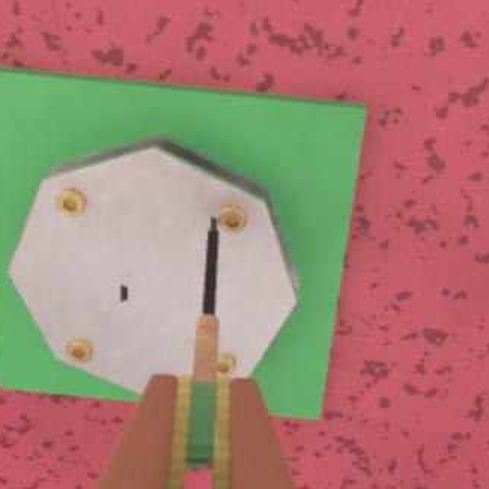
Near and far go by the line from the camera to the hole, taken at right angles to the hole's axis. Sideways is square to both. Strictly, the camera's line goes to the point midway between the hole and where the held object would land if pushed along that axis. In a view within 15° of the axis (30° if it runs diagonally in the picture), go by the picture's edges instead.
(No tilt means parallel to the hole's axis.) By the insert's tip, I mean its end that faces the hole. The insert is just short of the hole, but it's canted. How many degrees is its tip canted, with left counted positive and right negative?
+7.8°

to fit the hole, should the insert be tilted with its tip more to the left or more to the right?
right

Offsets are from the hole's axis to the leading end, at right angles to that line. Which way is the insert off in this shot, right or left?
It's off to the right.

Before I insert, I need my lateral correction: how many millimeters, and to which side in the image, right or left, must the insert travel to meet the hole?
14 mm, left

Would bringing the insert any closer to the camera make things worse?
Yes

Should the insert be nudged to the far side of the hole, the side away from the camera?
Yes

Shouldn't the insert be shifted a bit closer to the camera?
No

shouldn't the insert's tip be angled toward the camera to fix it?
no

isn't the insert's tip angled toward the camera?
yes
